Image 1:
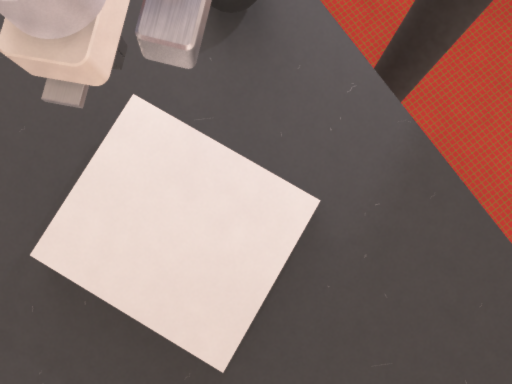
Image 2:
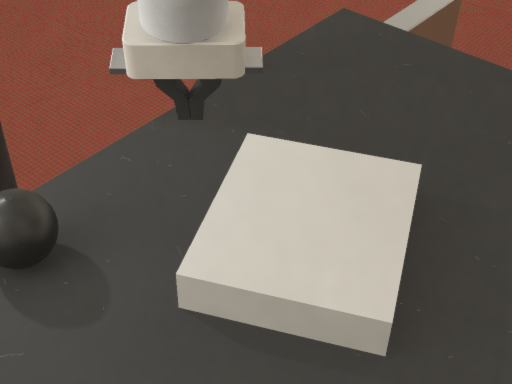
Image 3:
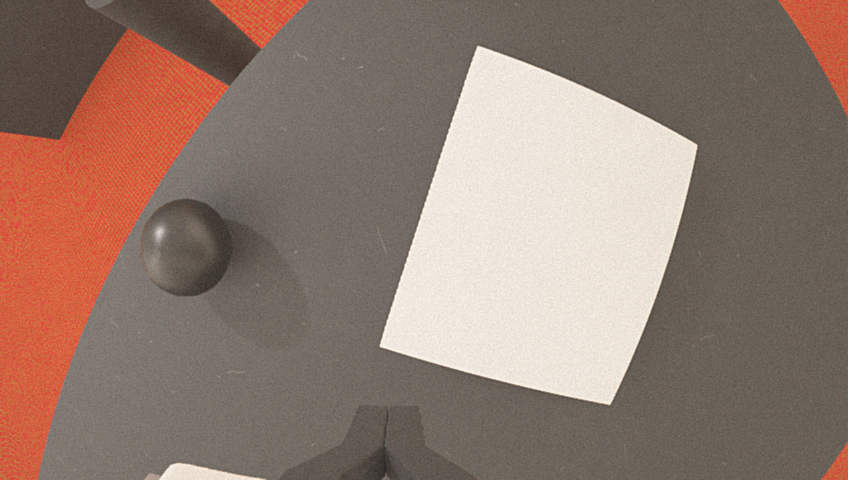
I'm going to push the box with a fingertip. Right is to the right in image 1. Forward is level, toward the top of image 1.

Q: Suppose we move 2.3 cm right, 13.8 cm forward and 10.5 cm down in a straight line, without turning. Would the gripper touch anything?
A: No.
